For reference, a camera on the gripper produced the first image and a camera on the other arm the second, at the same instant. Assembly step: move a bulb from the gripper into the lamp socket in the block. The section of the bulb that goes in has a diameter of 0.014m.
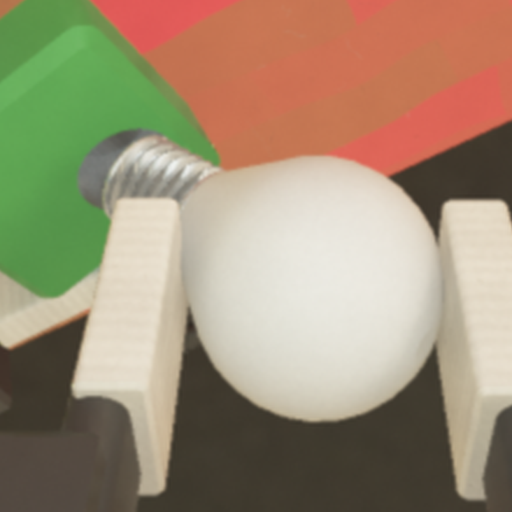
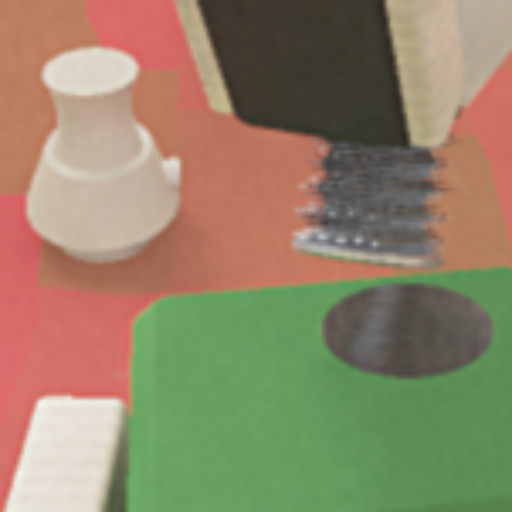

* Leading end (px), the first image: (137, 178)
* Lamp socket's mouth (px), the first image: (128, 170)
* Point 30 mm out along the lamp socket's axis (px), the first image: (196, 317)
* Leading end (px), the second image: (367, 258)
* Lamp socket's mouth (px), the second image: (407, 327)
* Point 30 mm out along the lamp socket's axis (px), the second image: (406, 3)
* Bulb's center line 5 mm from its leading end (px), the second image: (374, 201)
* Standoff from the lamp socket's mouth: 6 mm
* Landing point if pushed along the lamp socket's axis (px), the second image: (368, 320)
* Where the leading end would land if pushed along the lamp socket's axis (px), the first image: (124, 152)
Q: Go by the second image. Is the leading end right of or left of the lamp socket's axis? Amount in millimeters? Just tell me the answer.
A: 3 mm left
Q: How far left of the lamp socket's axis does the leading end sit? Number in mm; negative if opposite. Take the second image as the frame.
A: 3
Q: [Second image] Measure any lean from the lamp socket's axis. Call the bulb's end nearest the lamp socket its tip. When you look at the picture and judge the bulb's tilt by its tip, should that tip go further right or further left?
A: The tip should go further right.
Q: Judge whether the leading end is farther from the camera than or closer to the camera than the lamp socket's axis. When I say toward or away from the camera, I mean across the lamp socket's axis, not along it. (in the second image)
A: Farther
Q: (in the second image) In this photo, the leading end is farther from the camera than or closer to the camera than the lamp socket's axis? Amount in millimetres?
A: 1 mm farther
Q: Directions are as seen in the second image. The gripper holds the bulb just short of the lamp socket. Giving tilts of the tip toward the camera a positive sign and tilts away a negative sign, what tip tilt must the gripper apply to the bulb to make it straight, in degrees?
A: -25°
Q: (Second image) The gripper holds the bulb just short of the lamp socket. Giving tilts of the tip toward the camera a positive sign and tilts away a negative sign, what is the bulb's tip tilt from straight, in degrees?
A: +25°
